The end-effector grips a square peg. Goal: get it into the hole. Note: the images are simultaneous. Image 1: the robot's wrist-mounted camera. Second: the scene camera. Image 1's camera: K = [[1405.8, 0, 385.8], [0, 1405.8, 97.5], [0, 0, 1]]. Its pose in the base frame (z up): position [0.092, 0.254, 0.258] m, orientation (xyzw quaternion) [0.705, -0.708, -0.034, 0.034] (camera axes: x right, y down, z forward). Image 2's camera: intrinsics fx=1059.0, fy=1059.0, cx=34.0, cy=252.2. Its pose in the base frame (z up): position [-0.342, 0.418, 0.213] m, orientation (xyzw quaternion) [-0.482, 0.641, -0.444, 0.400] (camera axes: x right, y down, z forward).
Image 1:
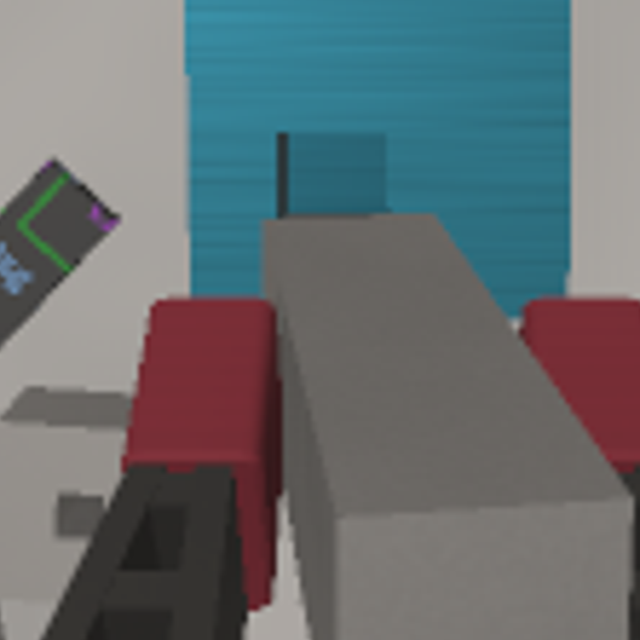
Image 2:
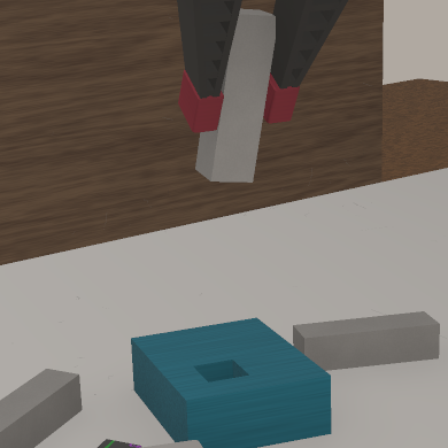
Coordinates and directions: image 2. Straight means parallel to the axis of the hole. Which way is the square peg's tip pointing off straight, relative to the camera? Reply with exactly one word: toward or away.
away
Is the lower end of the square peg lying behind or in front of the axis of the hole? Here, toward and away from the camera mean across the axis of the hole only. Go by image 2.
behind
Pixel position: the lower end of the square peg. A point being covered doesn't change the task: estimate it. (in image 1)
(348, 297)
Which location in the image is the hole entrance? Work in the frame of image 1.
(332, 187)
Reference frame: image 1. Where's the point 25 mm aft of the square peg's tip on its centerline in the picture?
(383, 387)
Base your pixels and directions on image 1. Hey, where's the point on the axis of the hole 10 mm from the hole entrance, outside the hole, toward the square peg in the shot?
(329, 197)
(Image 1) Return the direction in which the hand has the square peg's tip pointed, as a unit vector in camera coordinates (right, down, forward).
[-0.15, -0.18, 0.97]
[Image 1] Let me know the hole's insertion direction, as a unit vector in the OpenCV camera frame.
[0.00, -0.10, 1.00]
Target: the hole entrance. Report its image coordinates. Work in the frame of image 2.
(220, 370)
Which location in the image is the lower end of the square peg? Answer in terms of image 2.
(223, 175)
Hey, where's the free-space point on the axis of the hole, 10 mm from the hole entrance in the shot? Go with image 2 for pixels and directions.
(220, 349)
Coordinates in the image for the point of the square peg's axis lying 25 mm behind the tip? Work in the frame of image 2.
(232, 115)
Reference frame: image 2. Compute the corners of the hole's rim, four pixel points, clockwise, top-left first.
(192, 366), (232, 359), (249, 375), (208, 382)
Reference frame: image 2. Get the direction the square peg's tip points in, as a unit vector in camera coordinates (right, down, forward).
[-0.08, 0.94, 0.34]
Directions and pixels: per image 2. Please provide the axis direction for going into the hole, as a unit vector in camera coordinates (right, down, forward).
[0.08, 0.95, 0.29]
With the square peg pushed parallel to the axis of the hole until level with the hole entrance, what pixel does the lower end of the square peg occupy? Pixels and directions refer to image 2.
(230, 367)
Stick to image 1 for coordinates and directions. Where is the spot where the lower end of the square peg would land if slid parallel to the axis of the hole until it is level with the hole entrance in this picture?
(362, 176)
